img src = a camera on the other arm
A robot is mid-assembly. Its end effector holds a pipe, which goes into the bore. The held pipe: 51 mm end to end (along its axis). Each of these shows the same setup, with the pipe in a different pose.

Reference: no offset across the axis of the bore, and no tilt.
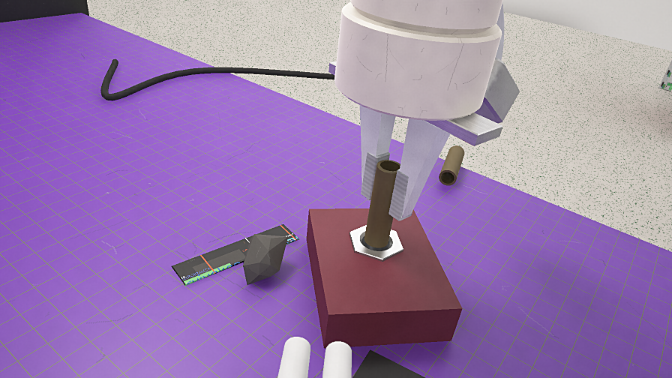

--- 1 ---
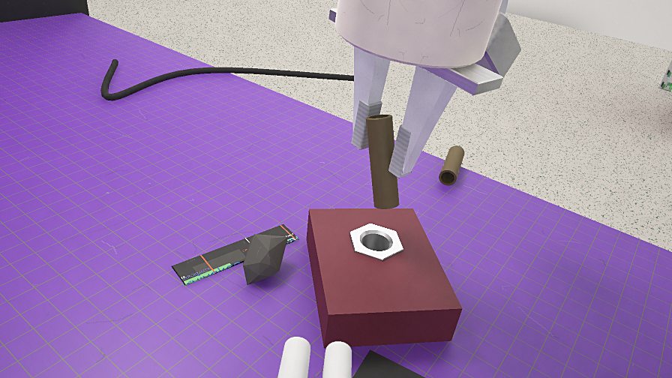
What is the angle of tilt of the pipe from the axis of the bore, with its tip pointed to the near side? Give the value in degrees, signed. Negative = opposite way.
14

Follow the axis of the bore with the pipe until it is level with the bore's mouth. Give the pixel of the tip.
x=380, y=237

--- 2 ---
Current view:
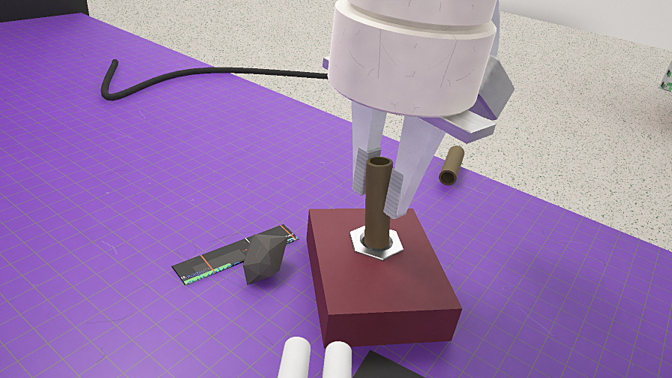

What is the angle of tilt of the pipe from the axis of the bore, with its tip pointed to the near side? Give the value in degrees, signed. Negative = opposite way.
6

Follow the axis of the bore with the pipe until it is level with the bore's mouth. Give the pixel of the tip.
x=376, y=245

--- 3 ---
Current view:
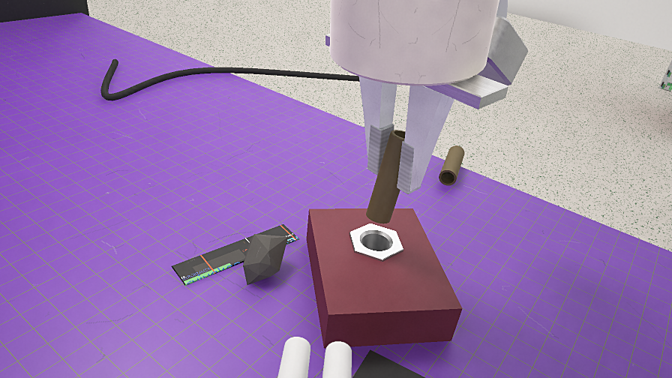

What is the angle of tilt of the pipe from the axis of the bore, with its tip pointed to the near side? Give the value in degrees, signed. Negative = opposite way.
7

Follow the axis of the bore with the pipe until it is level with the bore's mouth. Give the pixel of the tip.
x=373, y=241

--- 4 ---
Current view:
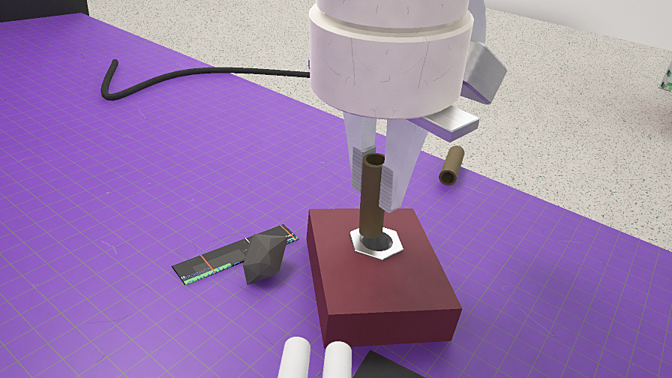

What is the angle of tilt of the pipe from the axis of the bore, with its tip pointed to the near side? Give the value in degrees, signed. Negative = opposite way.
-5

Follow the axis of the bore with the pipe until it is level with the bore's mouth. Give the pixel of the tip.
x=370, y=233

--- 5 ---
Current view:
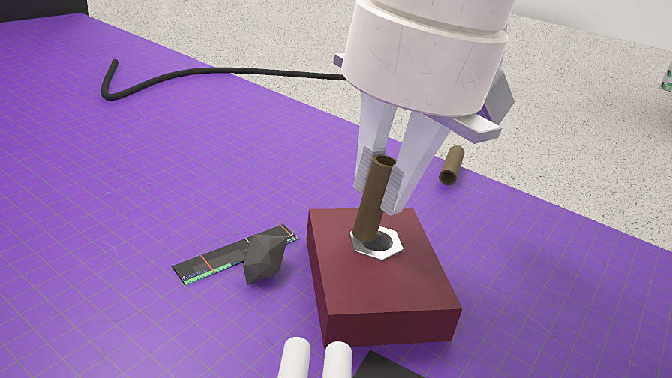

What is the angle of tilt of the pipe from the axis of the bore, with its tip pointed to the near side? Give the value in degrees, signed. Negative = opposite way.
2

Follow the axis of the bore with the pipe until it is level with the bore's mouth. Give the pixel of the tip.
x=363, y=235

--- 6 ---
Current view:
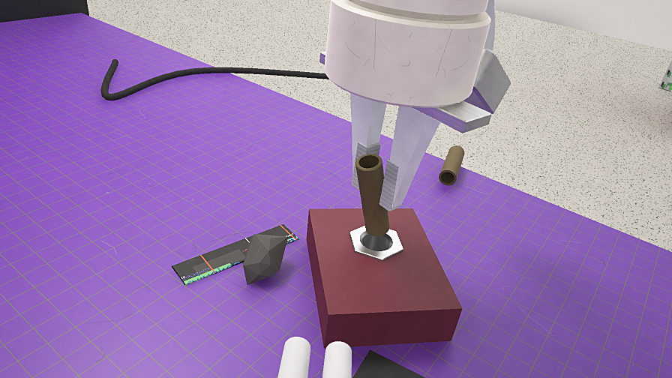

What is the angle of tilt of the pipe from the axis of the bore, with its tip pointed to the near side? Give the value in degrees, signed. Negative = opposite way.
-12

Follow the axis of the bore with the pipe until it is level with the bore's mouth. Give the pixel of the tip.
x=376, y=233
